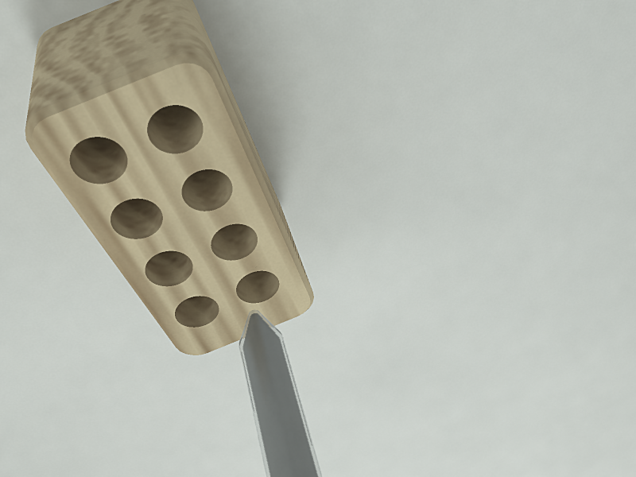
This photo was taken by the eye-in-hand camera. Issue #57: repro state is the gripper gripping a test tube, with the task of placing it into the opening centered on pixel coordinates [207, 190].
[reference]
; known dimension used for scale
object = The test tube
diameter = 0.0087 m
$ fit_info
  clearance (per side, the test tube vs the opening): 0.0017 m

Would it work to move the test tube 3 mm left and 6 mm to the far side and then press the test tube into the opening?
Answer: No. That move goes the wrong way. Shift the test tube 3 mm left and 6 mm to the near side. Then push it straight in.
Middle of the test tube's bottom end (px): (254, 313)
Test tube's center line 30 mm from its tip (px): (285, 440)
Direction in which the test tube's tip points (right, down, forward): [-0.24, -0.63, 0.74]
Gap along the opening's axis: 37 mm
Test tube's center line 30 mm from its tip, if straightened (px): (287, 439)
